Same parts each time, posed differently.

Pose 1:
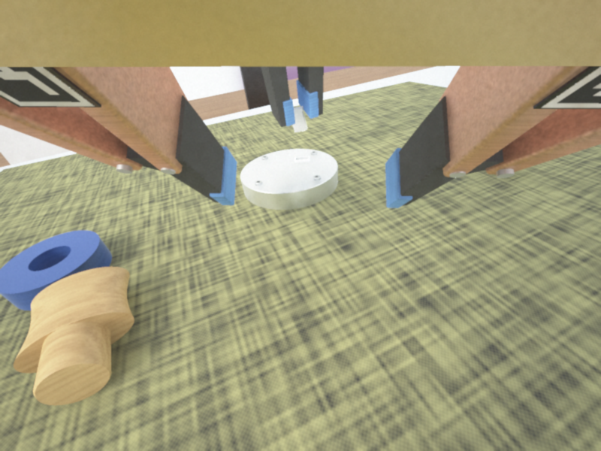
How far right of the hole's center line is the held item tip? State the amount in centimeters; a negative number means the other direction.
0.2
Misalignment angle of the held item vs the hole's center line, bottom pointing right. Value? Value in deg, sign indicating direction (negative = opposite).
10
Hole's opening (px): (302, 158)

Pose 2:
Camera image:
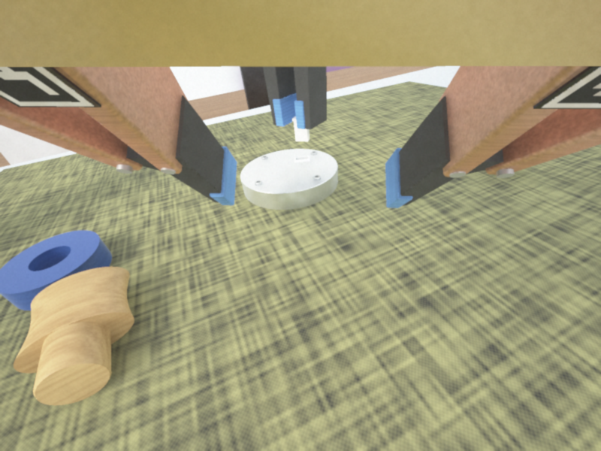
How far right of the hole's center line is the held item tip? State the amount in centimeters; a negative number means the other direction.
0.2
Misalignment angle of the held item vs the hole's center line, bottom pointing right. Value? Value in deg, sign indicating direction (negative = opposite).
0
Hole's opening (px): (302, 158)

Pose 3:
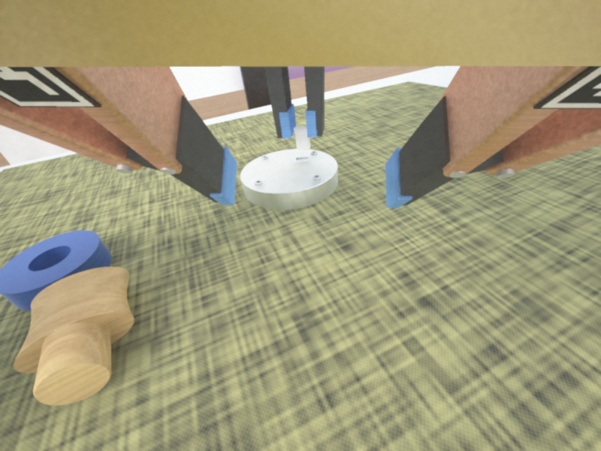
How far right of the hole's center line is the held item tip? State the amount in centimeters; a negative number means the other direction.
0.2
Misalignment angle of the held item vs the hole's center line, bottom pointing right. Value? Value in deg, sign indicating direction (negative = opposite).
0
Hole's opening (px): (302, 158)

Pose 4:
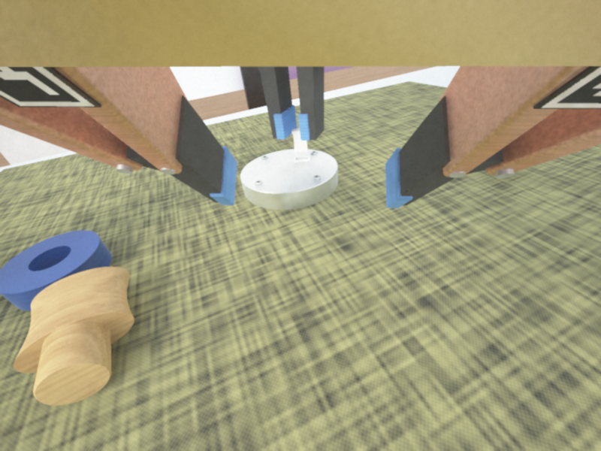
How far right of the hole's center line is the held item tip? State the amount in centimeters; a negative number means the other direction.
0.0
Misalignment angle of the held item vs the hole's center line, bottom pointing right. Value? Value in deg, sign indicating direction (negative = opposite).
0
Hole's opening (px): (302, 158)

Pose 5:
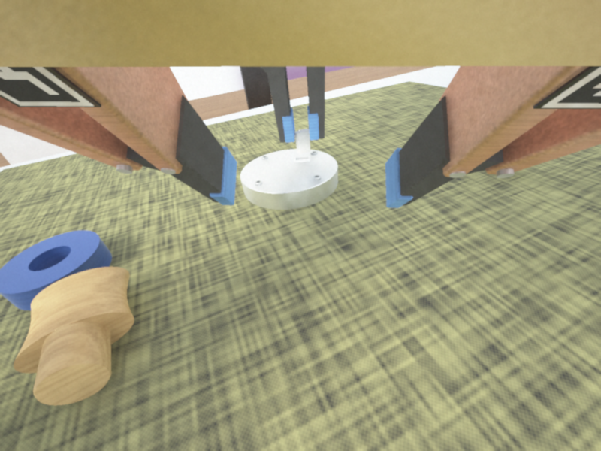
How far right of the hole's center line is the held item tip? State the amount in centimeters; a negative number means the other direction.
0.2
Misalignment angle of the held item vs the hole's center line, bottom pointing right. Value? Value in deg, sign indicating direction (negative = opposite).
0
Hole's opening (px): (302, 158)

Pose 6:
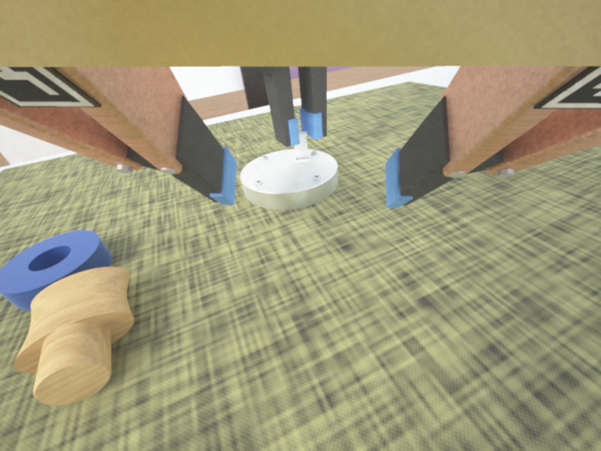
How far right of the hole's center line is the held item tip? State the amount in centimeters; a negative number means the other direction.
0.0
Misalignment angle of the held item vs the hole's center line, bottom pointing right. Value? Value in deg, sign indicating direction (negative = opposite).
0
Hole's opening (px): (302, 158)

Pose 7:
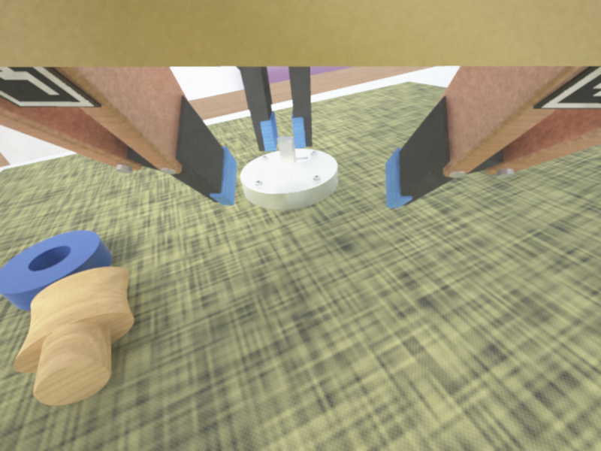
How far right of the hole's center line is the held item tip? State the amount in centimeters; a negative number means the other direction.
-1.1
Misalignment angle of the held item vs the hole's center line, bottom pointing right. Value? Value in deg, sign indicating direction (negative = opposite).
0
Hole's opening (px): (302, 158)
